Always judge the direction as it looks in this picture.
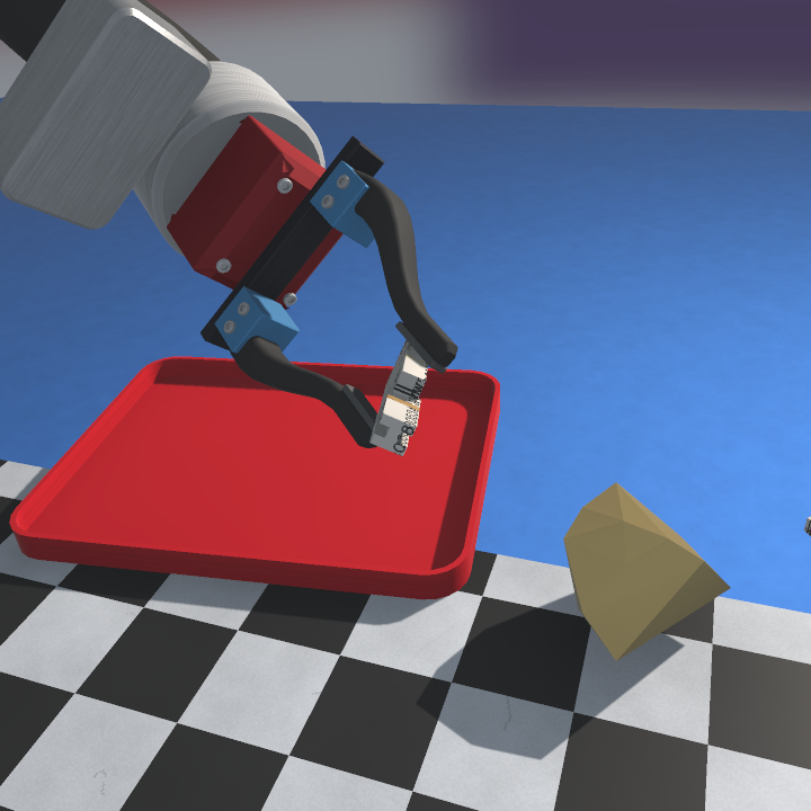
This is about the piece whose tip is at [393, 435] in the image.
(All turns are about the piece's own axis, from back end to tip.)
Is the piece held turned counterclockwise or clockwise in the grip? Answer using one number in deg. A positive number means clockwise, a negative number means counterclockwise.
-17
